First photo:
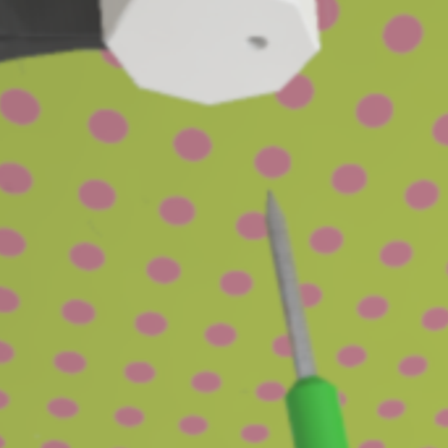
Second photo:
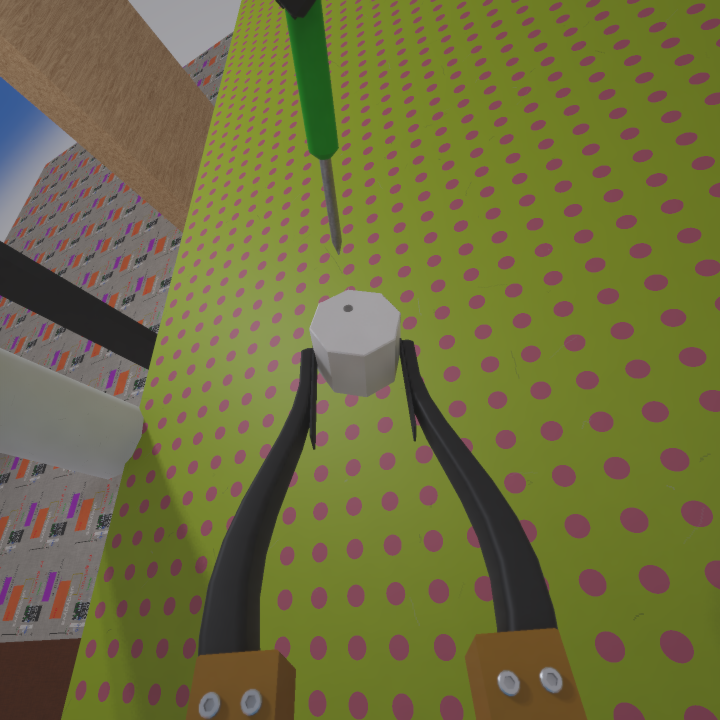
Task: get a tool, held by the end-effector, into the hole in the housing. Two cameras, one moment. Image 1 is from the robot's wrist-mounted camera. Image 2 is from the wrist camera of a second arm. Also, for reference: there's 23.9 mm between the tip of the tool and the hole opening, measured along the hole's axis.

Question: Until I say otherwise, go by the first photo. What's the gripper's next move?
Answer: Tilt the tool's back end 6° left, pivoting on its leading end. Move the tool 1.2 mm away from the camera. Then push it straight in.
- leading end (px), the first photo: [269, 190]
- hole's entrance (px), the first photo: [256, 43]
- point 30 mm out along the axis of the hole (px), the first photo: [272, 233]
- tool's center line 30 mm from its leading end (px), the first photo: [308, 383]
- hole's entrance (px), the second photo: [348, 308]
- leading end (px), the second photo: [338, 254]
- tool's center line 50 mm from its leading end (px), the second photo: [311, 64]
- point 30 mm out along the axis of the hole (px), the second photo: [340, 237]
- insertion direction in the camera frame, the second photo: [0.05, 0.61, 0.79]
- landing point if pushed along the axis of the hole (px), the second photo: [344, 309]
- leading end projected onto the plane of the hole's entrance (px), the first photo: [255, 38]
